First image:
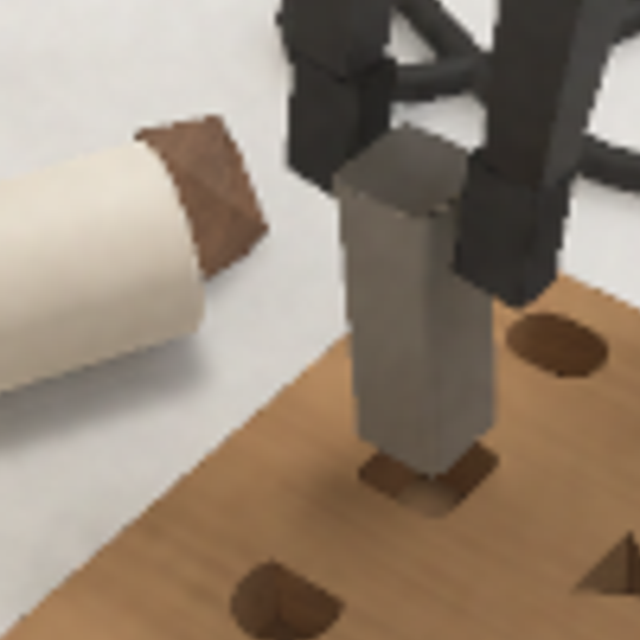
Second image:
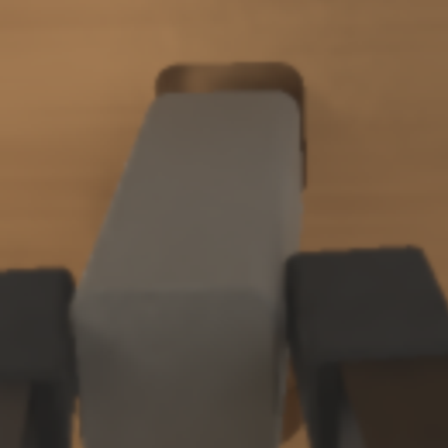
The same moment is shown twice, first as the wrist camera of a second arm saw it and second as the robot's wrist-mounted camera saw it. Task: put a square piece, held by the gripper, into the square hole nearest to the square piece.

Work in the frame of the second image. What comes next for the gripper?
It's lined up and straight, so slide it straight in.
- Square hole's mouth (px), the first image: [428, 466]
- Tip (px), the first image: [426, 426]
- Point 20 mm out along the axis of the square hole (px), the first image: [421, 341]
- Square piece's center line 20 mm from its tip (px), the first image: [419, 296]
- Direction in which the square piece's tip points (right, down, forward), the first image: [0.04, 0.70, 0.71]
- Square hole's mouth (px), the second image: [231, 134]
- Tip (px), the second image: [225, 162]
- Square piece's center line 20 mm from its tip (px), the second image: [202, 261]
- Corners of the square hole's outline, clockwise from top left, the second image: [152, 64], [303, 61], [307, 202], [161, 204]
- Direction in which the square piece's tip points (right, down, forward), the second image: [0.08, -0.34, 0.94]
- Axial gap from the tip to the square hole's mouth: 7 mm
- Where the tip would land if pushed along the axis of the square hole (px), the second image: [231, 135]
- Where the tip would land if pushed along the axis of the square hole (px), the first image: [428, 467]
